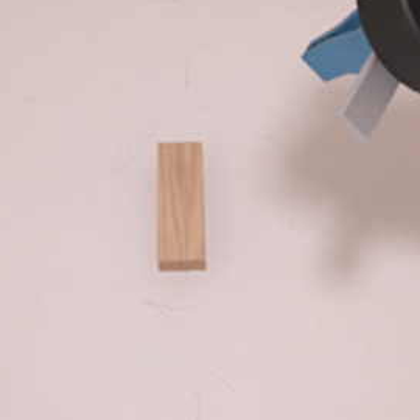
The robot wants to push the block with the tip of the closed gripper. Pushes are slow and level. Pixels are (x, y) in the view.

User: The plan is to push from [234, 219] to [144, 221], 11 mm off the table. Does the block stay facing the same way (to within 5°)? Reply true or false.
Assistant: false
